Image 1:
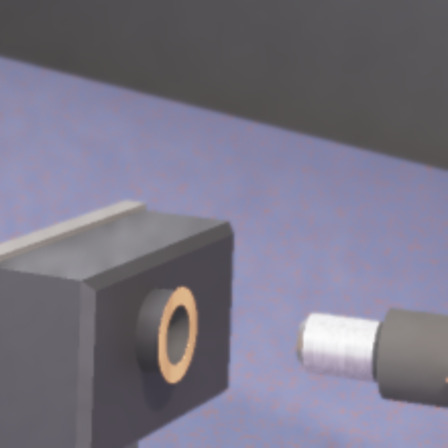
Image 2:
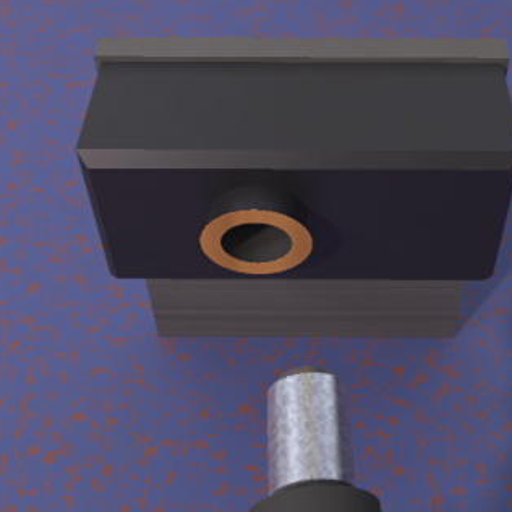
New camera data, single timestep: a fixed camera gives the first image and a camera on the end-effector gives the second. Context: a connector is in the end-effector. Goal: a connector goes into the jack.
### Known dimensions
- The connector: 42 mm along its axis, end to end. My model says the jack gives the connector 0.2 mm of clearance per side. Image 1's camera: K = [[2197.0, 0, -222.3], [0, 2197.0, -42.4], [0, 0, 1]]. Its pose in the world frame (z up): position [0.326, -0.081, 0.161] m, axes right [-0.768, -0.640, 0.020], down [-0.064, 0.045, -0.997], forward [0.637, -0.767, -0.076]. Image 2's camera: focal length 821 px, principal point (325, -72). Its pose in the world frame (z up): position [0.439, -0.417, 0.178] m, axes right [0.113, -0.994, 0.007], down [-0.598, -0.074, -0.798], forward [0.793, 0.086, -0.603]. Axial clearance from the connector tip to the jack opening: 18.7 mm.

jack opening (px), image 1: (177, 335)
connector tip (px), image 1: (302, 342)
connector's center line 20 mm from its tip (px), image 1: (426, 358)
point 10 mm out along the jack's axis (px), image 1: (234, 344)
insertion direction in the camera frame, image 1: [-0.84, -0.06, 0.55]
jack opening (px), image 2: (256, 243)
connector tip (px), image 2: (306, 379)
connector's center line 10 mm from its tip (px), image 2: (311, 471)
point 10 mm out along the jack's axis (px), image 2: (251, 312)
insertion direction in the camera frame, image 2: [0.00, -0.60, 0.80]
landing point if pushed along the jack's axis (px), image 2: (309, 242)
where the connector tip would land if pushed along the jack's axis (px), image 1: (195, 325)
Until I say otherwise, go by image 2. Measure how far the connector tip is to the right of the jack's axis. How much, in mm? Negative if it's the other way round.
7.4
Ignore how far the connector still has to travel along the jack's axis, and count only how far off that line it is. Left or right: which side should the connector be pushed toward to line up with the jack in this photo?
left
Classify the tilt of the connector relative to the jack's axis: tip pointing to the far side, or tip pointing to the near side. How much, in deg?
far side, 0.6 deg
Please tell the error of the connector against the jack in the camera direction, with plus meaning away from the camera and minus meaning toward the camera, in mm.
-0.6 mm
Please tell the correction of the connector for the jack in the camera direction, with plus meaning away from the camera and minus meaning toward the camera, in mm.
+0.6 mm
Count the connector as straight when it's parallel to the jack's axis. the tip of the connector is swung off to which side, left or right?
left
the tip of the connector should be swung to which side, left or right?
right
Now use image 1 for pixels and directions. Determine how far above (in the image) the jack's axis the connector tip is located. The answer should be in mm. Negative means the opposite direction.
2.1
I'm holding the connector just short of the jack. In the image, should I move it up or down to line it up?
down
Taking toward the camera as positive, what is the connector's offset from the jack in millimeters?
-7.2 mm
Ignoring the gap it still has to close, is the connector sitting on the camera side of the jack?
No
